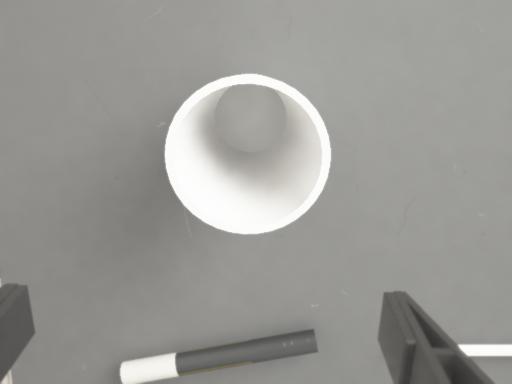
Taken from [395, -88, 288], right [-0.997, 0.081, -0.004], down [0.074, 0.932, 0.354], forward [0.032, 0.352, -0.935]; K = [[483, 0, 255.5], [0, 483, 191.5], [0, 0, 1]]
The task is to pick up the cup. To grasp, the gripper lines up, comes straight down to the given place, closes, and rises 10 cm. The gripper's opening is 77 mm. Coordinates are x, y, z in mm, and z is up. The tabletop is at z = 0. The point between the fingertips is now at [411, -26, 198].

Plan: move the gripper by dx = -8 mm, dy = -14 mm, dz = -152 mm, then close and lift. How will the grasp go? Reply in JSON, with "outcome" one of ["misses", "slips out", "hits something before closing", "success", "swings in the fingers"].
{"outcome": "success"}

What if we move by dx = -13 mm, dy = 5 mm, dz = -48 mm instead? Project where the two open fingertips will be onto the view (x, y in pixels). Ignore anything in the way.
[143, 230] and [385, 235]

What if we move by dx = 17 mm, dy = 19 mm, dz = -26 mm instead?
[28, 317] and [297, 322]

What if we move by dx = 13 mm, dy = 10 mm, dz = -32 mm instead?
[44, 278] and [308, 283]

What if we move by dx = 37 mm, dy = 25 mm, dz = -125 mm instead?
[81, 207] and [240, 210]

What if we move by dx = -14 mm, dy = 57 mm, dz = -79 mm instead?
[181, 313] and [366, 317]

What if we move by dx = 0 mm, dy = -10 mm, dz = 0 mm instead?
[20, 267] and [380, 274]

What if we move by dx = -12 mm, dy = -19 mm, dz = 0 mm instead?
[67, 225] and [439, 233]
